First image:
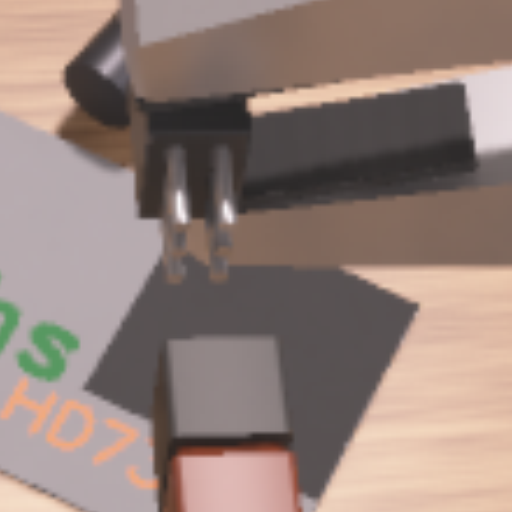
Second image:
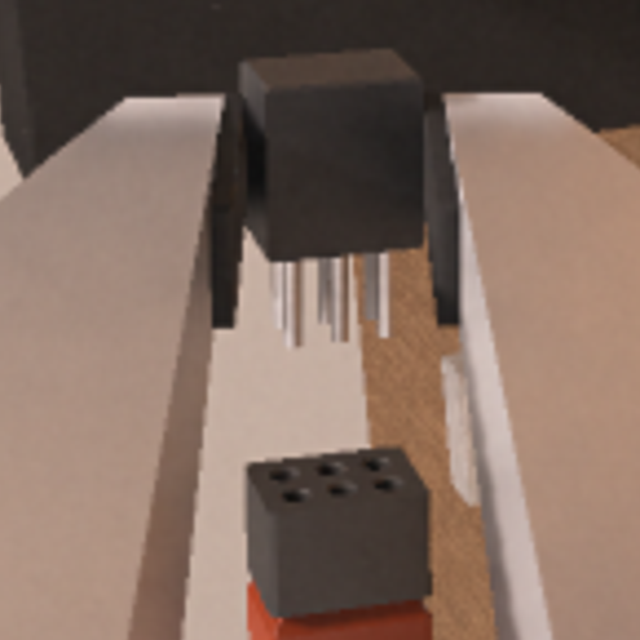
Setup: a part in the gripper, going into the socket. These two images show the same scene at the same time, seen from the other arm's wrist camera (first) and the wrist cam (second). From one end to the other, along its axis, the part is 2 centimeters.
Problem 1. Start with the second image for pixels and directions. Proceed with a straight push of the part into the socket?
Yes. It's lined up and straight, so push it straight in.
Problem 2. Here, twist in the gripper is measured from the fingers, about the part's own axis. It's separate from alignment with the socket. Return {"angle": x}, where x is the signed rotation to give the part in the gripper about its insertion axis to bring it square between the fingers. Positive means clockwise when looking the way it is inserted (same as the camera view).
{"angle": 14}
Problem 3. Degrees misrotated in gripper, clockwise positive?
-14°
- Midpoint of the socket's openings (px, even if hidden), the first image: [214, 382]
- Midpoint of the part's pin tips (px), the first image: [200, 252]
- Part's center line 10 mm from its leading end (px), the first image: [190, 146]
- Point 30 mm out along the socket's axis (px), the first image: [181, 60]
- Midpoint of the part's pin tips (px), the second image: [333, 330]
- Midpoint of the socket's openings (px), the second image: [336, 478]
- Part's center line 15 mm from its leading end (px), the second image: [331, 131]
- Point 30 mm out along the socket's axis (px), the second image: [330, 84]
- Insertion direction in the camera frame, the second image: [0.02, 0.98, 0.18]
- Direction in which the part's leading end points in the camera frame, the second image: [0.01, 0.98, 0.18]
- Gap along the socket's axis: 1.15 cm
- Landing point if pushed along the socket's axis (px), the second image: [336, 478]
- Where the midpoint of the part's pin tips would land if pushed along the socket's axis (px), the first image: [214, 382]
